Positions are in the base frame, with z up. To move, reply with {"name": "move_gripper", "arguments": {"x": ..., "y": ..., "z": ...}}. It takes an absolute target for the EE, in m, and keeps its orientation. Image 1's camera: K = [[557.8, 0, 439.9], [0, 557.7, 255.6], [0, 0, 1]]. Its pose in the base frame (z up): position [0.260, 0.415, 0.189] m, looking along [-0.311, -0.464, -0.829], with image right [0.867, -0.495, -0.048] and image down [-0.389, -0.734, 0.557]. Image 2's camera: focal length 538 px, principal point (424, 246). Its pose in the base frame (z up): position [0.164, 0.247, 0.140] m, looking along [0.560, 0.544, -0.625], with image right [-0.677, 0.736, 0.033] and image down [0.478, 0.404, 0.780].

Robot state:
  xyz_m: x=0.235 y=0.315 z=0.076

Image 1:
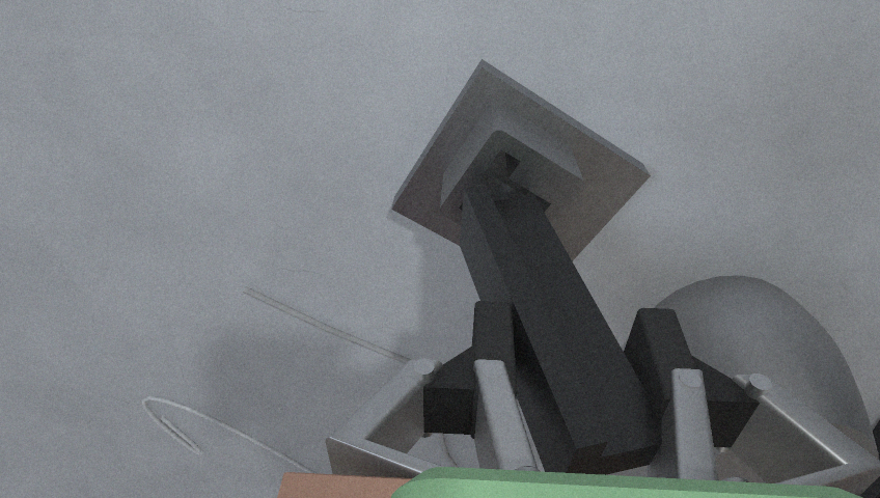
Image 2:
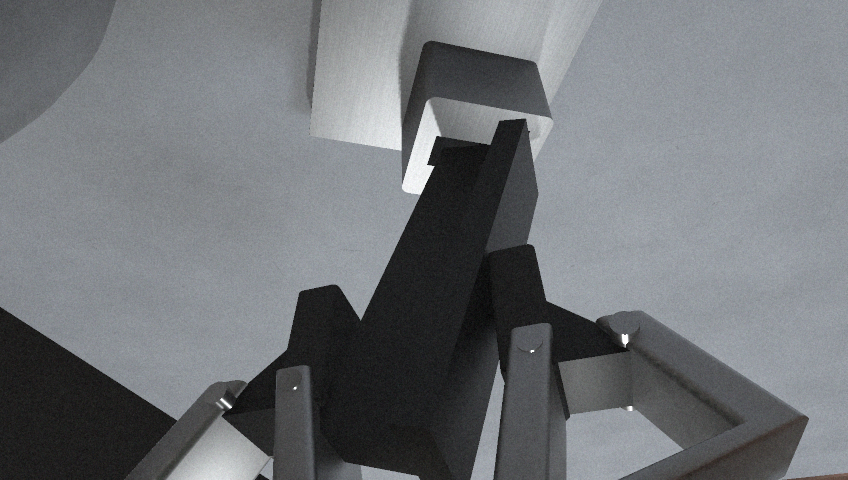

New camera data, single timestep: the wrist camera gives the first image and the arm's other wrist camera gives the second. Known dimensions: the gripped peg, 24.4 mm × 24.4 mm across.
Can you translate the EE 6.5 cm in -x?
{"name": "move_gripper", "arguments": {"x": 0.170, "y": 0.315, "z": 0.076}}
